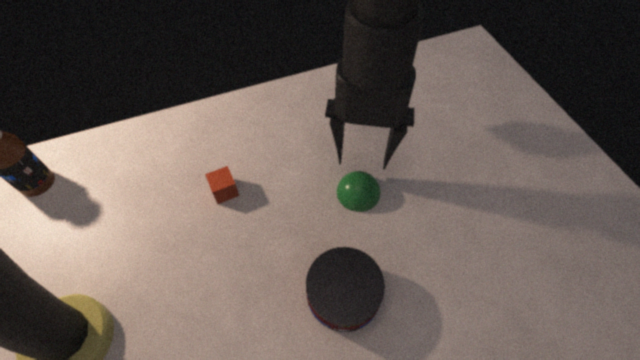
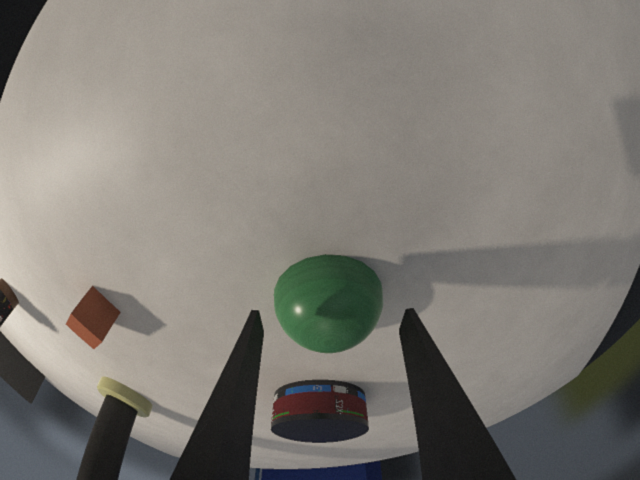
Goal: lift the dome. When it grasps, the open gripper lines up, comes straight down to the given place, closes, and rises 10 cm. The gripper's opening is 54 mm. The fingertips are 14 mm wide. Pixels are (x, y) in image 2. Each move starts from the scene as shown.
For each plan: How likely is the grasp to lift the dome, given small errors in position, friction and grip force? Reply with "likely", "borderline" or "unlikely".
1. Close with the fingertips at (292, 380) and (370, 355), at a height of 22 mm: unlikely
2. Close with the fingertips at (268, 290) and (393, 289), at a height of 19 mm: unlikely
